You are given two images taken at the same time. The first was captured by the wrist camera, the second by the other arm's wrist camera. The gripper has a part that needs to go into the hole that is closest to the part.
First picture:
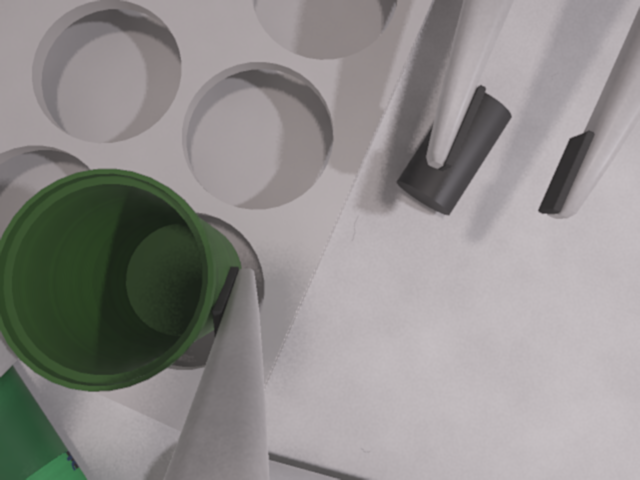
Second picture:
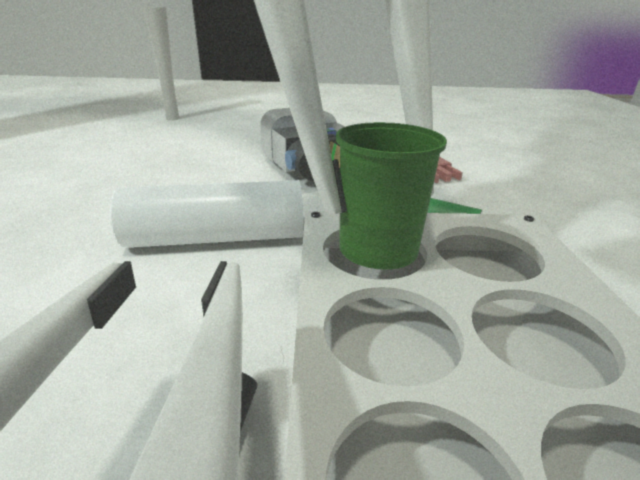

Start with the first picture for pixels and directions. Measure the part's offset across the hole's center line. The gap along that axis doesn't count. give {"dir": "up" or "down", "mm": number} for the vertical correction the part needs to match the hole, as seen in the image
{"dir": "down", "mm": 3.0}
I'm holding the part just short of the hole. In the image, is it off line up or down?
up
